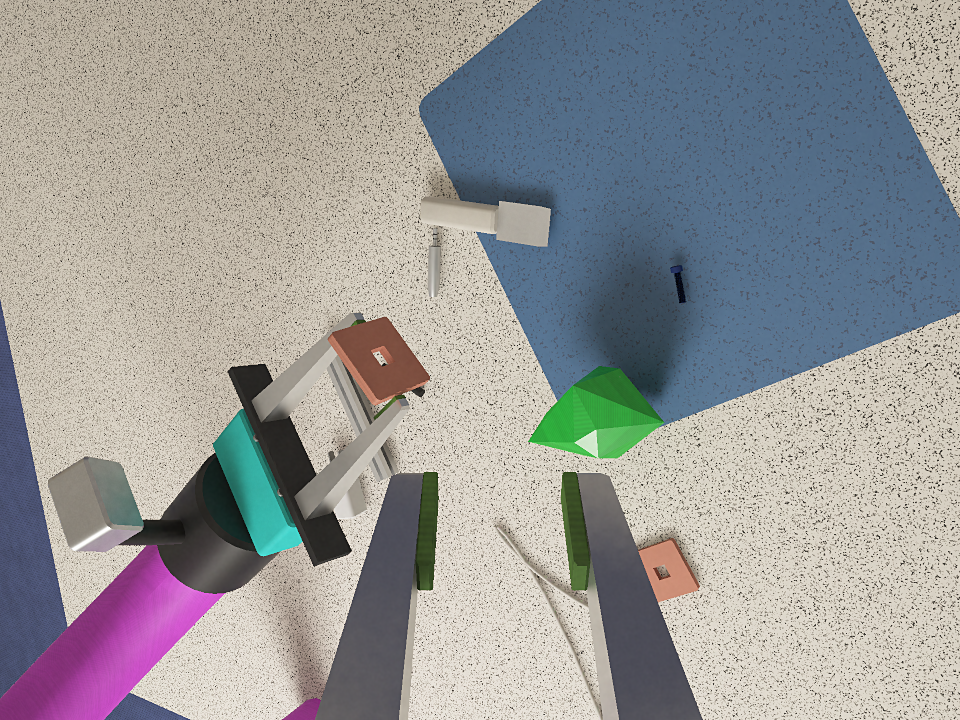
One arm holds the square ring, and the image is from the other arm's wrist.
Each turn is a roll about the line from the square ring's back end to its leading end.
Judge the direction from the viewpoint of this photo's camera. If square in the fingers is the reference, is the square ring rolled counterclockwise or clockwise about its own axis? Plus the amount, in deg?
11° counterclockwise

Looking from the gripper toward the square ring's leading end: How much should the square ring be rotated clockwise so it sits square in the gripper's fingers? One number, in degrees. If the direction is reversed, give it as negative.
-11

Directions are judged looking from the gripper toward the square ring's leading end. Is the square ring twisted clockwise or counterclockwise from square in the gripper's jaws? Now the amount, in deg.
11° clockwise
